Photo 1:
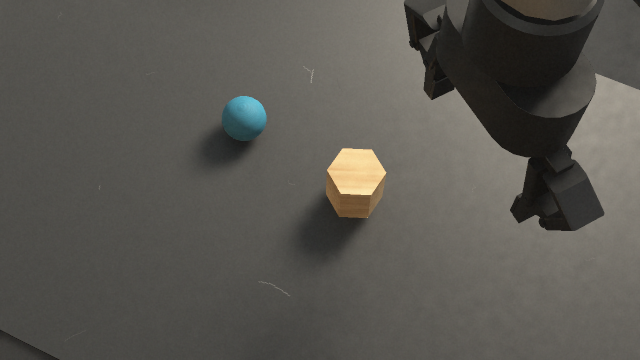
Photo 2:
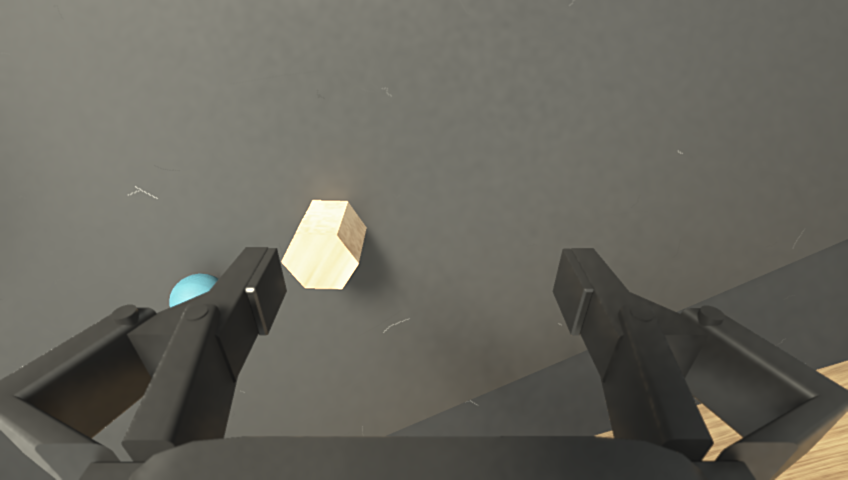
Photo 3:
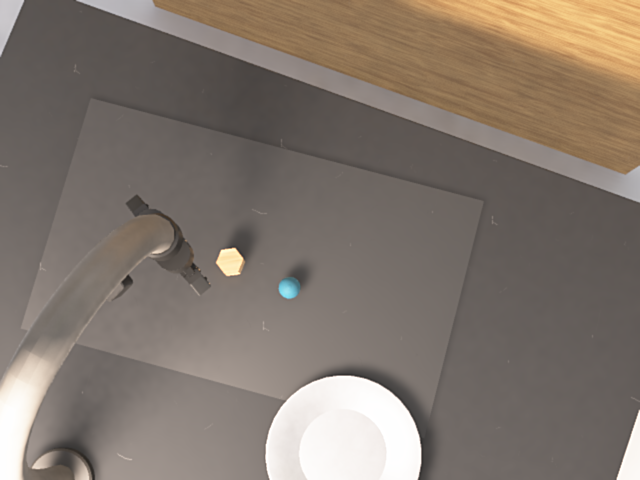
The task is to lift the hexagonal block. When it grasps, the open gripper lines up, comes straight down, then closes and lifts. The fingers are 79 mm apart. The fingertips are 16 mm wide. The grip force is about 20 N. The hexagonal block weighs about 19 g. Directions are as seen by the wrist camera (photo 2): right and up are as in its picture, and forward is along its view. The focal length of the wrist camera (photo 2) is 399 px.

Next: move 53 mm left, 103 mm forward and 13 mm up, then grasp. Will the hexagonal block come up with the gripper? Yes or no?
Yes
